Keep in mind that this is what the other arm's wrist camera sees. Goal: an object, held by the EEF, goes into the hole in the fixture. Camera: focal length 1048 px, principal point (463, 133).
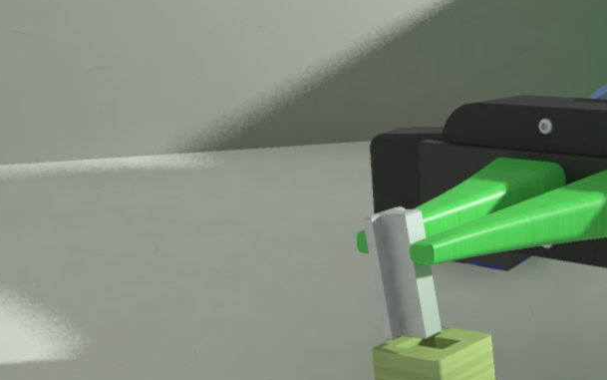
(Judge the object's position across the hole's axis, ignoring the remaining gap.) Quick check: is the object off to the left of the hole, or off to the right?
It's off to the left.

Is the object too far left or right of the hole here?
left

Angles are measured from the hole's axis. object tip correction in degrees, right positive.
-4

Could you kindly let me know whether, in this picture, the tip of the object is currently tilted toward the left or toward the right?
The tip is tilted toward the right.

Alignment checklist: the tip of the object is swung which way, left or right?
right

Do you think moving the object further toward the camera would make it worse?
Yes

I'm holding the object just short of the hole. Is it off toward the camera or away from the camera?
It's off toward the camera.

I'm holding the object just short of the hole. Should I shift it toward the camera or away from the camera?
I should shift it away from the camera.
